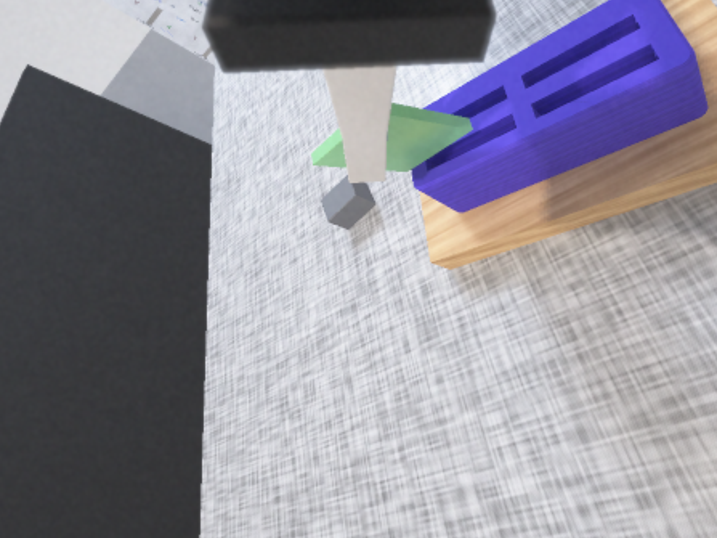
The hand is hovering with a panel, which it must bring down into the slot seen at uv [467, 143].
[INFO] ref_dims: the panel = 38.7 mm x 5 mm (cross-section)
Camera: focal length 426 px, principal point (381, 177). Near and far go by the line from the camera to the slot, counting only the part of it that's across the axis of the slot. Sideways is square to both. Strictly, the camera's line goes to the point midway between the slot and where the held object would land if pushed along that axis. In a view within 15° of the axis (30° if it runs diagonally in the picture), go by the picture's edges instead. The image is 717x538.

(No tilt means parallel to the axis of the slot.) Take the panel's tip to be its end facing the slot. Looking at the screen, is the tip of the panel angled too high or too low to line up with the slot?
Too high
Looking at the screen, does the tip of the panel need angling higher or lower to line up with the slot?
Lower
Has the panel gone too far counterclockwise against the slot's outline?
No
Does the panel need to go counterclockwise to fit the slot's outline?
Yes
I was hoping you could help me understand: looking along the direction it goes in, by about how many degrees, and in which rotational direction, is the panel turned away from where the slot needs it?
2° clockwise
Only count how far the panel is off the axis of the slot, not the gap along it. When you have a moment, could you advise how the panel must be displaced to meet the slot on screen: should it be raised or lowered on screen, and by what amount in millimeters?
Raised, 8.6 mm
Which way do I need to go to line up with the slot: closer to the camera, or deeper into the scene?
Closer to the camera.
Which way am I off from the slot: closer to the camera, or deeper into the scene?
Deeper into the scene.
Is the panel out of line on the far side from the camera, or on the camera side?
On the far side from the camera, 7.6 mm.
